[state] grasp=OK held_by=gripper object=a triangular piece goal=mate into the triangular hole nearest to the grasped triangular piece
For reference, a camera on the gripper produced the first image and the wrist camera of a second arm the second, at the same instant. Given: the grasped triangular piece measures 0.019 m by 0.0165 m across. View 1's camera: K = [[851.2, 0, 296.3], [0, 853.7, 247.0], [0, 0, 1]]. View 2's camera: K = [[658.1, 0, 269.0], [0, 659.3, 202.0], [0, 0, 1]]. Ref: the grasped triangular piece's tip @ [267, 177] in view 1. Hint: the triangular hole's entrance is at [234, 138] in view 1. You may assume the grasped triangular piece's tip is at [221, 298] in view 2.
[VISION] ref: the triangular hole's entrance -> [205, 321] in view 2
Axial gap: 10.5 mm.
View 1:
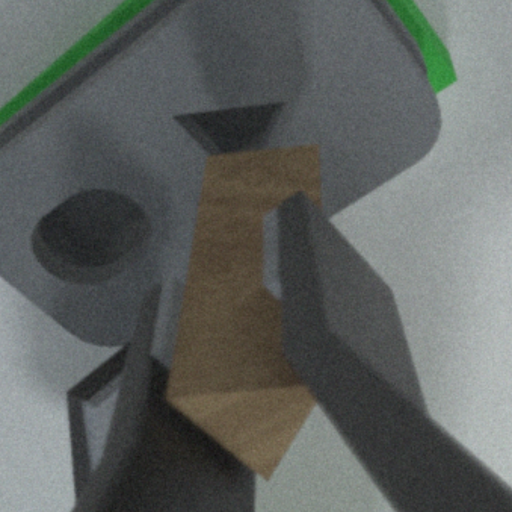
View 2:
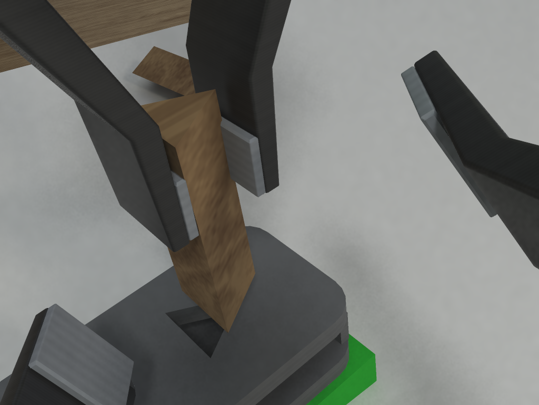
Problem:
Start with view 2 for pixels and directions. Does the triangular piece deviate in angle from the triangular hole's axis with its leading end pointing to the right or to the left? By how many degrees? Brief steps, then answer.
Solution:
Leading end at [221, 298]
50 mm back along its center line: [176, 136]
If it were straight, that would be at [180, 134]
The difference has a component of 4.1 px to the left
At about 5.1 px/mm, that's 4.1 / 5.1 = 0.8 mm
Its back end leans asin(0.8 / 50) = 1° that way, so its leading end points to the right
=> 1° right
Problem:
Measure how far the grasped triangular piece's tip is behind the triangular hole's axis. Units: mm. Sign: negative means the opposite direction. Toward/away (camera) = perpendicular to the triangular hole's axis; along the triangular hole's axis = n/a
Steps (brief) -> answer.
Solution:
View 2: leading end at [221, 298], triangular hole at [205, 321]
View 1: leading end at [267, 177], triangular hole at [234, 138]
Let g be the gap along the axis, d the offset away from view 2's camera, and s the offset to the right in view 2
s ≈ 5.6 mm
In view 2 it looks 4.2 mm out along the axis: 0.64 g + 0.77 d - 0.02 s = 4.2
In view 1 it looks 6.1 mm out along the axis: 0.48 g - 0.83 d - 0.29 s = 6.1
Solving: g = 10.6 mm, d = -3.2 mm
=> -3.2
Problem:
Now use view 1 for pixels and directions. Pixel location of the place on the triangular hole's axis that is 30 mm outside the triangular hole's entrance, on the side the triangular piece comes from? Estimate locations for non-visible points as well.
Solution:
[224, 234]
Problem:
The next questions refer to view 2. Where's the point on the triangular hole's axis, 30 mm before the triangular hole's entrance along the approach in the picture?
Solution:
[181, 240]
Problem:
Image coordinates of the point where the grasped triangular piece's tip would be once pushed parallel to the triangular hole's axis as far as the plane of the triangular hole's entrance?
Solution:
[228, 324]
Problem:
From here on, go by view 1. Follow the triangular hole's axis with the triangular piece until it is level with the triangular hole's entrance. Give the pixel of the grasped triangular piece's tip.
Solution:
[268, 147]
